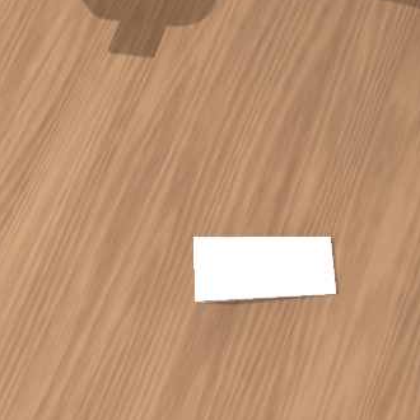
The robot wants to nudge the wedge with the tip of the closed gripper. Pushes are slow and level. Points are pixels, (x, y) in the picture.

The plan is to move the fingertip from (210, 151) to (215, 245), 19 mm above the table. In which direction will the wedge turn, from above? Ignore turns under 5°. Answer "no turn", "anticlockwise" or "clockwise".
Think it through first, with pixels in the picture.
In the picture, it goes mostly down.
The center of mass is at (249, 269).
The push's line passes left of the center of mass.
Pushing down, left of the center of mass, turns it counterclockwise.
Answer: anticlockwise
